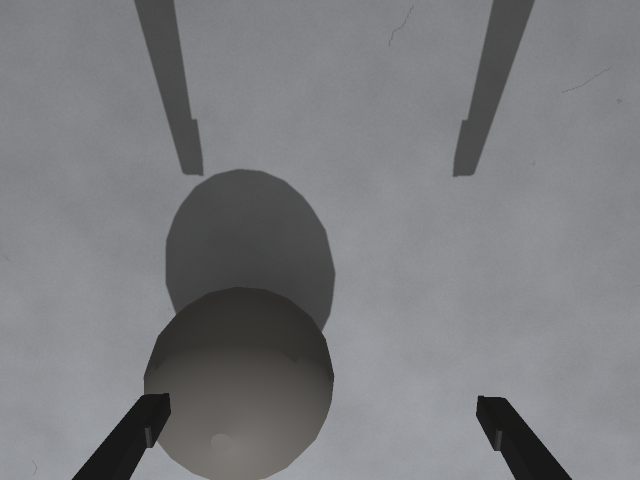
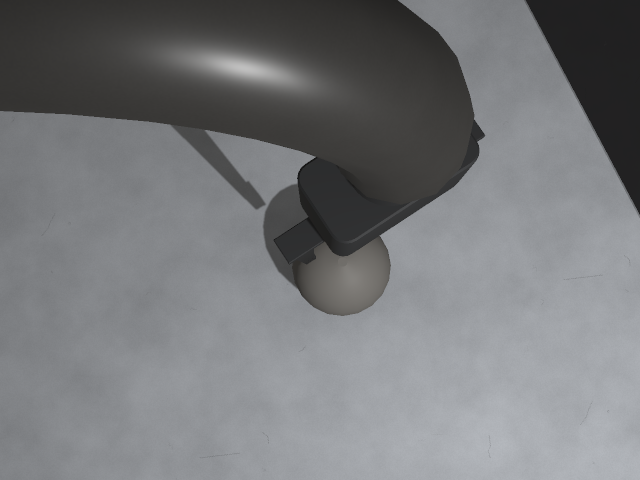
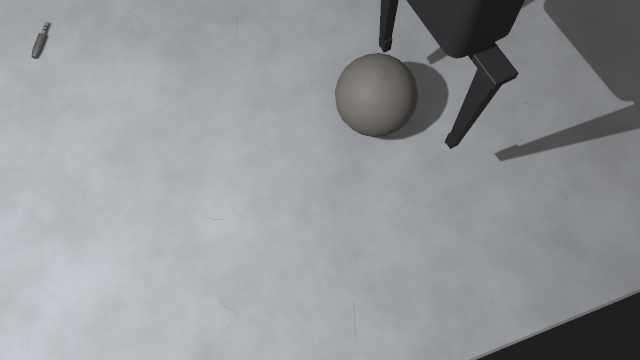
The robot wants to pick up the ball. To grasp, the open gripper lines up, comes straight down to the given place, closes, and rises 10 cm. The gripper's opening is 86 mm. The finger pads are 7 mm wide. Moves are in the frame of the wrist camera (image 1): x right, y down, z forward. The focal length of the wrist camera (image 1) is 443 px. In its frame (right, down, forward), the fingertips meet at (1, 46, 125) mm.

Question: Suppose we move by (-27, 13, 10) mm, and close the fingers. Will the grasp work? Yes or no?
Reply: No
